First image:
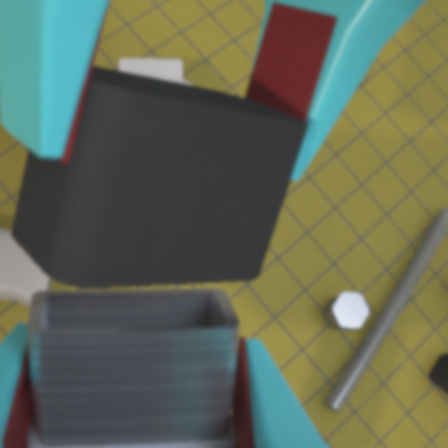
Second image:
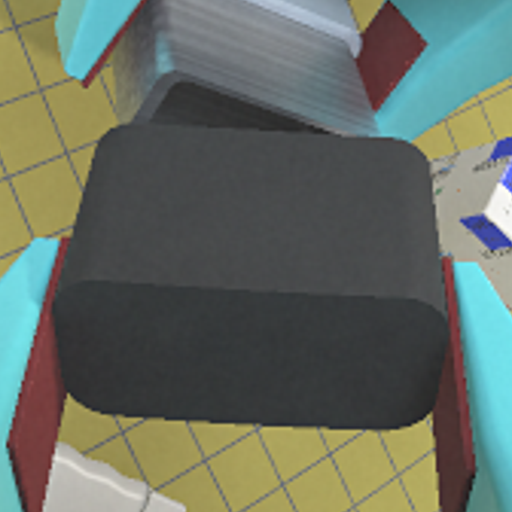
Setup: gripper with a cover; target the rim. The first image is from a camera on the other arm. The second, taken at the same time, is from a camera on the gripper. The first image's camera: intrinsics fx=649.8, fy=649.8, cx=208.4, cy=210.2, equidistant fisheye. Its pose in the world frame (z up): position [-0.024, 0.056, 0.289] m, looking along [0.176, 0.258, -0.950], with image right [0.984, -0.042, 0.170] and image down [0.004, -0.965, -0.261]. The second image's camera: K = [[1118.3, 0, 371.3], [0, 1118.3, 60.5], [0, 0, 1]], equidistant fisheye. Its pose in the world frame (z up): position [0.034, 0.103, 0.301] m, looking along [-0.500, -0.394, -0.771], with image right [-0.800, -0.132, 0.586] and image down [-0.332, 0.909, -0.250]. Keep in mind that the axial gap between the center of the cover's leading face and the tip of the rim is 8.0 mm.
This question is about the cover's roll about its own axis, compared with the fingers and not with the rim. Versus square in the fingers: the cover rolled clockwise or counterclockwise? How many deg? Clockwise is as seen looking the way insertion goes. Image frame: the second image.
0°
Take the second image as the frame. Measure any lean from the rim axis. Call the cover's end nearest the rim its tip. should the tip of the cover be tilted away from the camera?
no
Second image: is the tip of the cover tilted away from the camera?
yes
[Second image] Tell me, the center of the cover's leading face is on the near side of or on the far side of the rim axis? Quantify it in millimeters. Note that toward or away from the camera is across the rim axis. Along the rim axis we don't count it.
0.8 mm to the near side
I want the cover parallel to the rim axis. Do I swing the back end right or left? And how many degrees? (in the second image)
11° right
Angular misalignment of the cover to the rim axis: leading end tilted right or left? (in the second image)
right
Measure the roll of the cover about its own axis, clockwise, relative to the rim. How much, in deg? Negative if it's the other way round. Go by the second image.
-28
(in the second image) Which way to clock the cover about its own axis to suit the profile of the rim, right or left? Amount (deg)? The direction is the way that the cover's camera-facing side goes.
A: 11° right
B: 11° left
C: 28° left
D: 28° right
D
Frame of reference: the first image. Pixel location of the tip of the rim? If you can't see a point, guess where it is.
[132, 309]
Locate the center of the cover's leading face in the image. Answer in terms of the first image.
[140, 256]
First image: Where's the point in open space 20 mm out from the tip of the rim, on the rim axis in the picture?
[135, 168]
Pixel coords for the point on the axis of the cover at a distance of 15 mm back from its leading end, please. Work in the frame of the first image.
[170, 147]
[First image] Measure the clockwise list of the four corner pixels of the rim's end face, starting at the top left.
[32, 290], [224, 287], [242, 327], [26, 332]
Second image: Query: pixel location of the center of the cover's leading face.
[261, 198]
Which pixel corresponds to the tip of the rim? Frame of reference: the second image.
[256, 149]
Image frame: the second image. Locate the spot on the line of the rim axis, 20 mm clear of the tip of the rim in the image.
[289, 290]
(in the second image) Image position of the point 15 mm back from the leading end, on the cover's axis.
[253, 302]
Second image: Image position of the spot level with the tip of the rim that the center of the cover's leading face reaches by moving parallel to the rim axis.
[249, 145]
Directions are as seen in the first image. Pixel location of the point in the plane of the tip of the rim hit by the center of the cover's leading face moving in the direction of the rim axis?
[139, 309]
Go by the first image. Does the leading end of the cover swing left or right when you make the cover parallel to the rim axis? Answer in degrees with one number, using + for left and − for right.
-13
